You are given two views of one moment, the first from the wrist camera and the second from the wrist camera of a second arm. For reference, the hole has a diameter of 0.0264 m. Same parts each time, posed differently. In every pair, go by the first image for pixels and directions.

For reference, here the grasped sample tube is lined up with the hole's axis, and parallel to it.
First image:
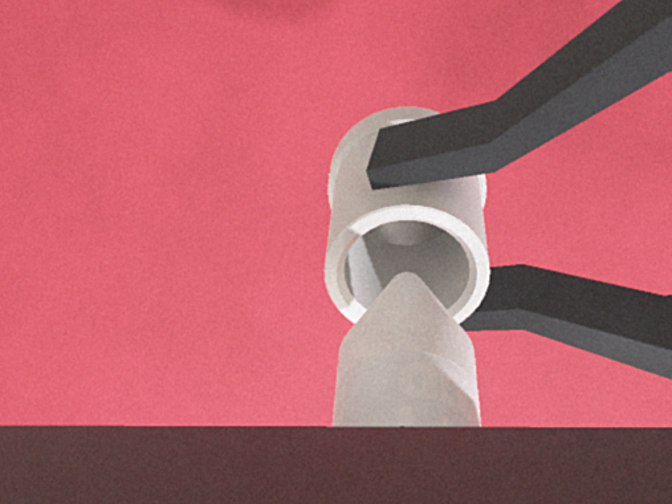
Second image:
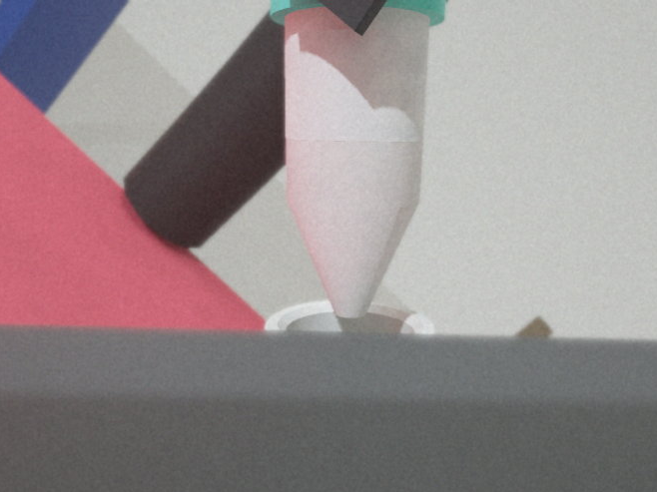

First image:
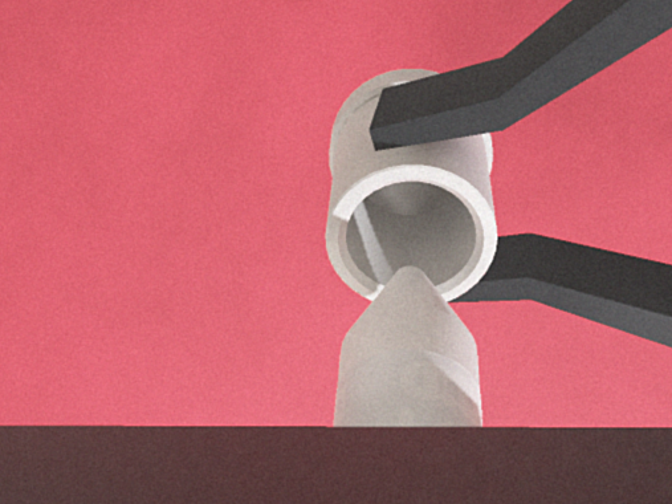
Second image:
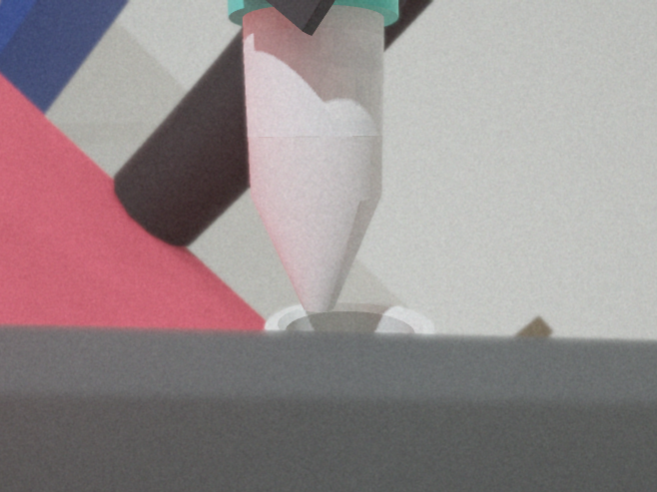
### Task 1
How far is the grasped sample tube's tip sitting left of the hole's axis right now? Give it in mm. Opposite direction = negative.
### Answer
0.2
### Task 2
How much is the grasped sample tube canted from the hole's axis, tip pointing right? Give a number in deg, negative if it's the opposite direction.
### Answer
0.6
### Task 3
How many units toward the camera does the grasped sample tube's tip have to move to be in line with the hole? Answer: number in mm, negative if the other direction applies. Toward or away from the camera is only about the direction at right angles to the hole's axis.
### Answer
6.7
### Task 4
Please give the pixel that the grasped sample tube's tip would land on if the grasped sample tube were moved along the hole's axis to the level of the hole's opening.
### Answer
[409, 270]

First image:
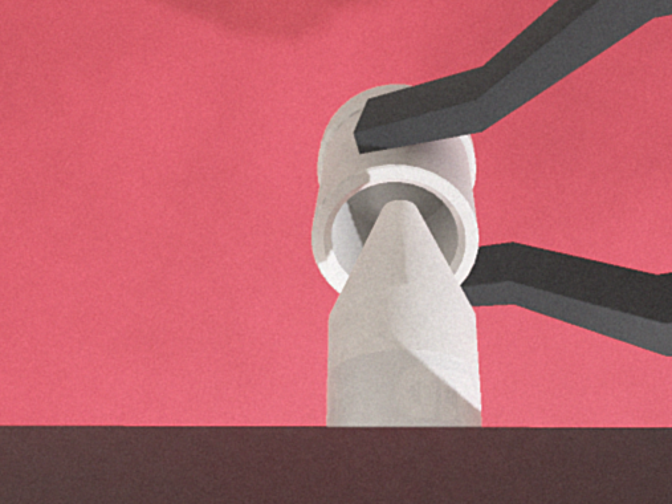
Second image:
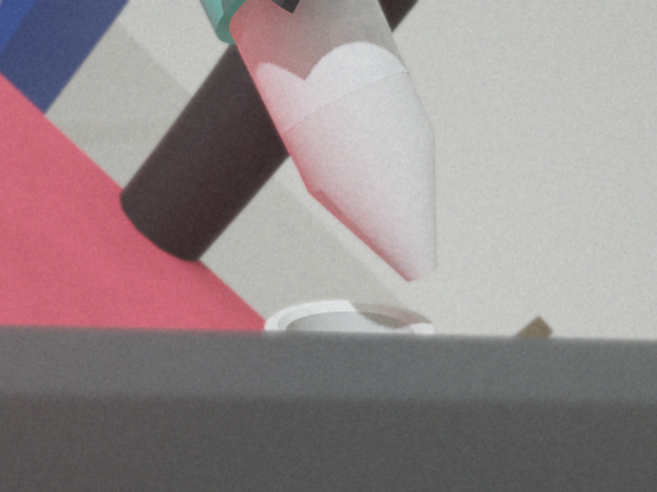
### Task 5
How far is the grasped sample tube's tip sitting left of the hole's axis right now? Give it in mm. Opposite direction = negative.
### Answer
-0.9
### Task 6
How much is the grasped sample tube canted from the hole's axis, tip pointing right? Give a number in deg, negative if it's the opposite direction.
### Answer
-1.9
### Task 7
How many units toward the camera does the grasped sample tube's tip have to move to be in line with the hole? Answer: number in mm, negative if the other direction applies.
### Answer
-14.0
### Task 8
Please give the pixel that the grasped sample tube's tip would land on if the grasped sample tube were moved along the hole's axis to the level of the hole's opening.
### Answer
[400, 181]

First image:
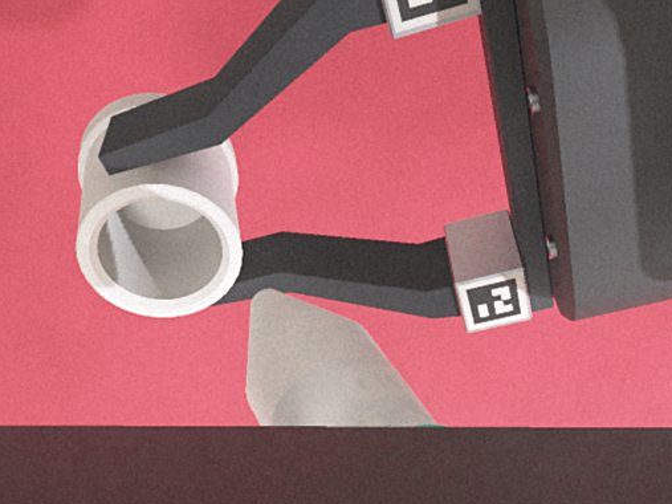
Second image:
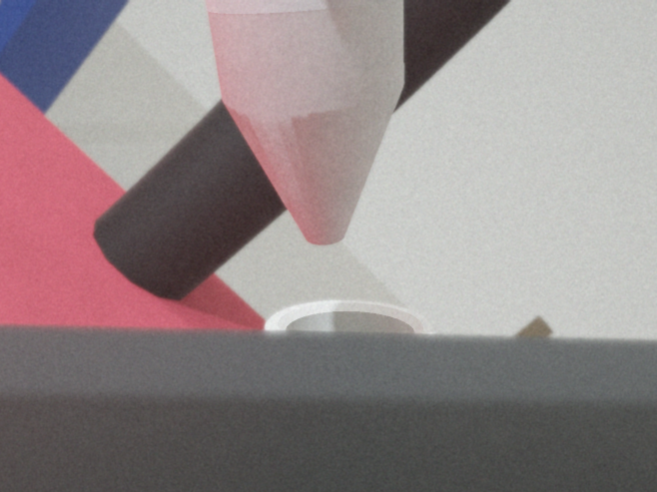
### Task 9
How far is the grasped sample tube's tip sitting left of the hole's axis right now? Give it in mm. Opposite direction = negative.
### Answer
-20.4
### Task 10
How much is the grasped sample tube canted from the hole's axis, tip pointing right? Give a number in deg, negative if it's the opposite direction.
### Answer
-15.9
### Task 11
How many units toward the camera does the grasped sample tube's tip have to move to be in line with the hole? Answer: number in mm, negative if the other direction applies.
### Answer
-2.8
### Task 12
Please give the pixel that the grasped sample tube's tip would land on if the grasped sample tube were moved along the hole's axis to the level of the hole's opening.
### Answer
[256, 241]

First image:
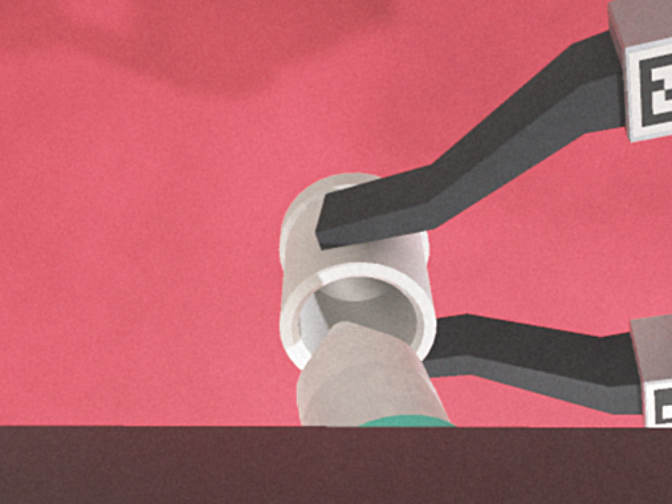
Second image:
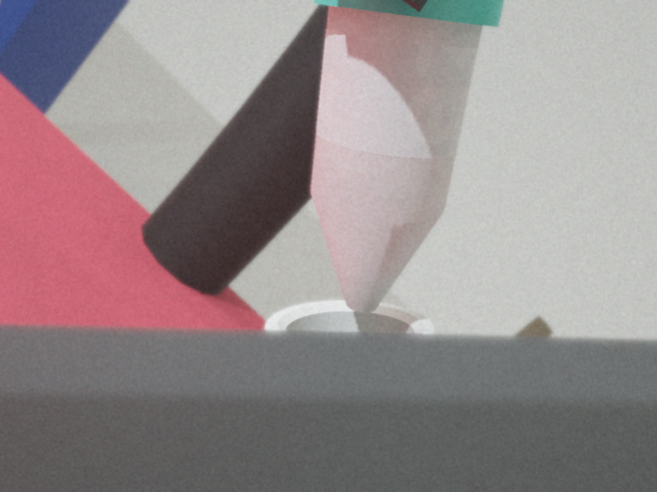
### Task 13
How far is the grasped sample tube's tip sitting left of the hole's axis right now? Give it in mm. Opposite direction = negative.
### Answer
3.2
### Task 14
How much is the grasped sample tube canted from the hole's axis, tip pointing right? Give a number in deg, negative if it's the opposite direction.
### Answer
-8.3
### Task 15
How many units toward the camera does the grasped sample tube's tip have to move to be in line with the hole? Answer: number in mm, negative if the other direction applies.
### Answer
-1.4
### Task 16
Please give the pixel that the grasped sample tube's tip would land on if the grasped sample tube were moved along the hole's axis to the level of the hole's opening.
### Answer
[343, 325]

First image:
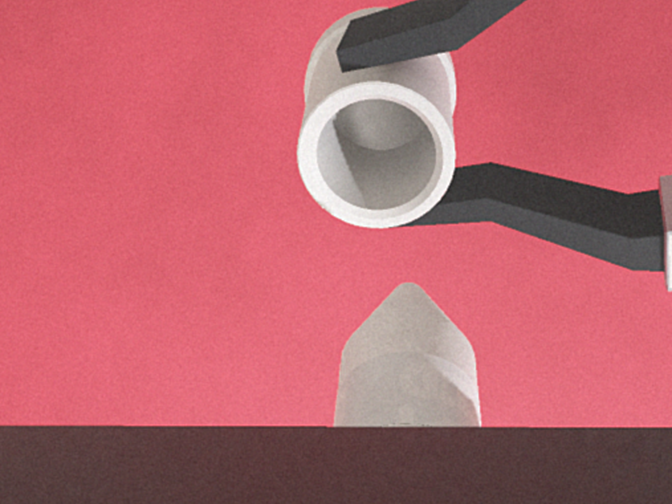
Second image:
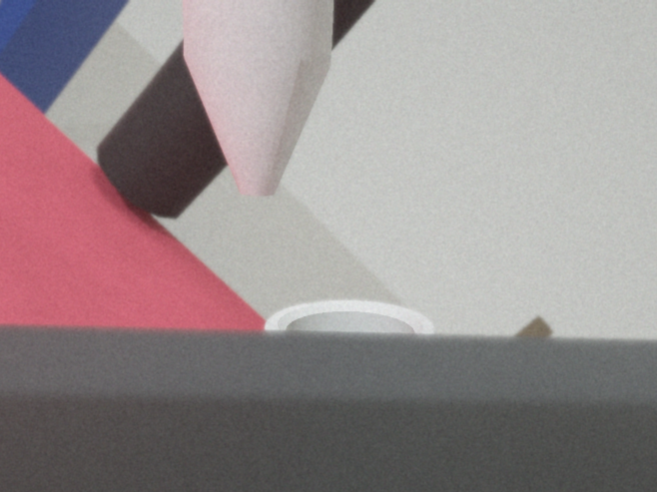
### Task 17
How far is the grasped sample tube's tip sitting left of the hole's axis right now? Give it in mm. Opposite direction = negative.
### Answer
-7.9
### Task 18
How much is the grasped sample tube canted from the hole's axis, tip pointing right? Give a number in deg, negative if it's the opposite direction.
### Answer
0.3
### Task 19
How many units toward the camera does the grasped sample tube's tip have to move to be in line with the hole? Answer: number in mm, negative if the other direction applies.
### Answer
16.3
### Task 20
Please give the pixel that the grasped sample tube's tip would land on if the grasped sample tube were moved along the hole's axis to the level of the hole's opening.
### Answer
[408, 226]
